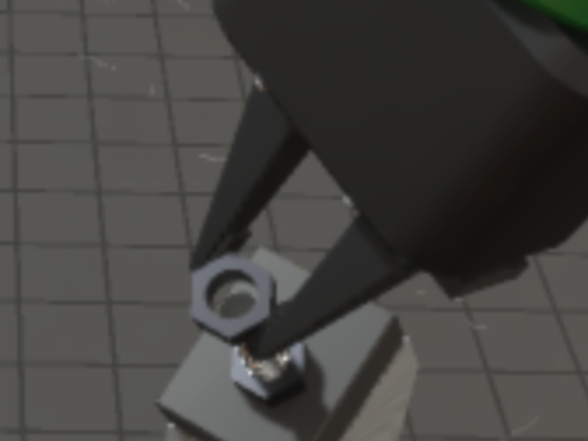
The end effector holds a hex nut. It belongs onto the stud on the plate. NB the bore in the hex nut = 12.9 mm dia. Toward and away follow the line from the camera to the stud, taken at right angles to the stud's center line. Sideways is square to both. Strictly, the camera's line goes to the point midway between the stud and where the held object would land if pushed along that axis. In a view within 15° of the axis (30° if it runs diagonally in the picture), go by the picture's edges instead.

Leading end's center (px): [237, 305]
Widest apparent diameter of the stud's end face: 46 px
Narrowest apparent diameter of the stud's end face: 41 px
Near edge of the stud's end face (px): [250, 330]
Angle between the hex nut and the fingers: 44 degrees
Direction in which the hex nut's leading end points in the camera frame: [0.28, 0.28, 0.92]
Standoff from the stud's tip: 4.2 mm
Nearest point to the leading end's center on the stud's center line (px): [236, 306]
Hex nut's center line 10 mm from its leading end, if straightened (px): [228, 291]
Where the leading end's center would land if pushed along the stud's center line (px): [240, 311]
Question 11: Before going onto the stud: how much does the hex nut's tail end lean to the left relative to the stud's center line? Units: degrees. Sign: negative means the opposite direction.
-1
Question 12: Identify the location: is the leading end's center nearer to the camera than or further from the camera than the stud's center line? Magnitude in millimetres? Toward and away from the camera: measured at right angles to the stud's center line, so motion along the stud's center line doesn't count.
0.0 mm
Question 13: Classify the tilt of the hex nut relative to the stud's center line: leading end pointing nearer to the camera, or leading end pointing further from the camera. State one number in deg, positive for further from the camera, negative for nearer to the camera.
5
